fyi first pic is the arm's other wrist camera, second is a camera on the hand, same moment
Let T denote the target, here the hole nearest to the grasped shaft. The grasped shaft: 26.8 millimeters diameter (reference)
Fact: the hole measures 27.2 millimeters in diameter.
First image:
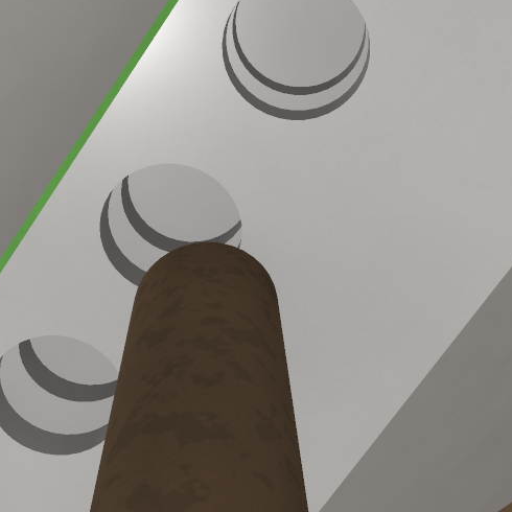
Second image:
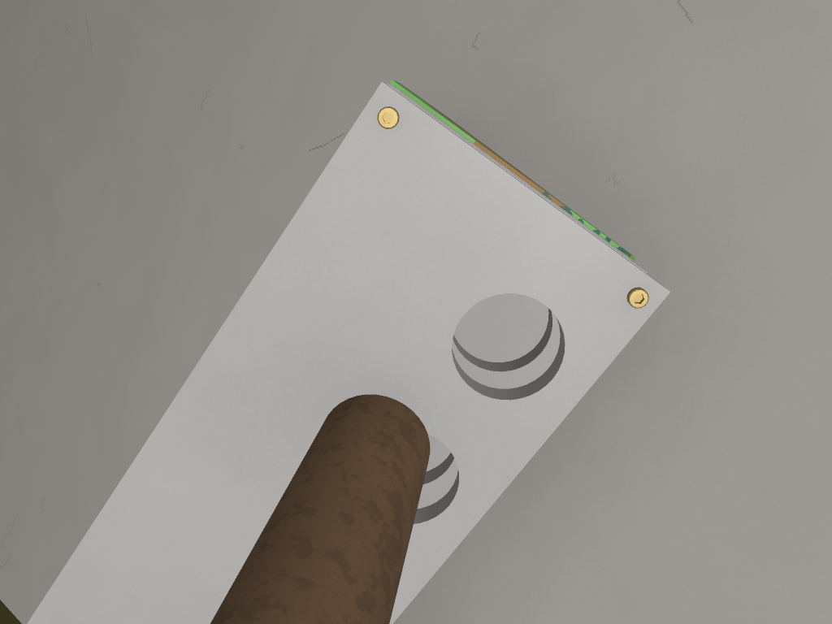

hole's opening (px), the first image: (171, 230)
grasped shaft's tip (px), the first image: (206, 309)
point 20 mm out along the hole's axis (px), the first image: (152, 275)
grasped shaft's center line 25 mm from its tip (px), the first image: (204, 374)
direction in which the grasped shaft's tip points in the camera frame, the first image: [-0.15, -0.22, 0.96]
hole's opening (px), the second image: (406, 477)
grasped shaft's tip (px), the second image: (374, 445)
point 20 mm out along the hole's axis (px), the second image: (402, 521)
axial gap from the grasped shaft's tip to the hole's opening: 8 mm
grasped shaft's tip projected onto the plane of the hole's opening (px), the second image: (377, 431)
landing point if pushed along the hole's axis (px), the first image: (211, 291)
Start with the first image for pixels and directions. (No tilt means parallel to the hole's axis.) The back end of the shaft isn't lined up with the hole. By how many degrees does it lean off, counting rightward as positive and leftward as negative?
+5°
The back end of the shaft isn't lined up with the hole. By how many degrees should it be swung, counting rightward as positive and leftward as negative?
-5°
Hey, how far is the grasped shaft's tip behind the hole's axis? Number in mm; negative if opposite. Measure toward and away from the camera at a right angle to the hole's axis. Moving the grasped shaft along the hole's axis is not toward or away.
10
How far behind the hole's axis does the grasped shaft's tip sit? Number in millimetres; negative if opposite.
10
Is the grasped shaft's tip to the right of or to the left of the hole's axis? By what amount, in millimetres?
11 mm right
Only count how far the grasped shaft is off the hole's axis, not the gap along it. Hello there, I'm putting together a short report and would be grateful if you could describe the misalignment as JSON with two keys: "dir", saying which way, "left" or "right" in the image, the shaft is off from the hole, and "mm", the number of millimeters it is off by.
{"dir": "right", "mm": 11}
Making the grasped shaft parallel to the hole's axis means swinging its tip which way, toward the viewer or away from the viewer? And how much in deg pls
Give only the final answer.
4 deg toward
